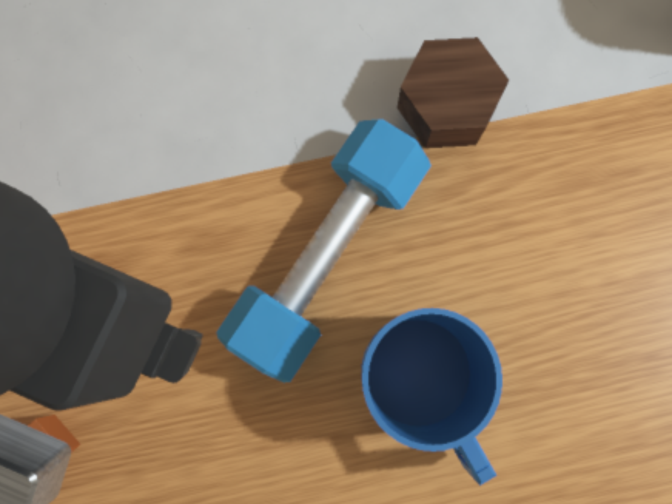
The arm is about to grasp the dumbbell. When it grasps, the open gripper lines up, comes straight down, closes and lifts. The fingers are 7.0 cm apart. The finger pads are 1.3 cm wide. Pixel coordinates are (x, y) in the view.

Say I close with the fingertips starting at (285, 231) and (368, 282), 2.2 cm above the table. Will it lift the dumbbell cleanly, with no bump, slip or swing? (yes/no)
yes
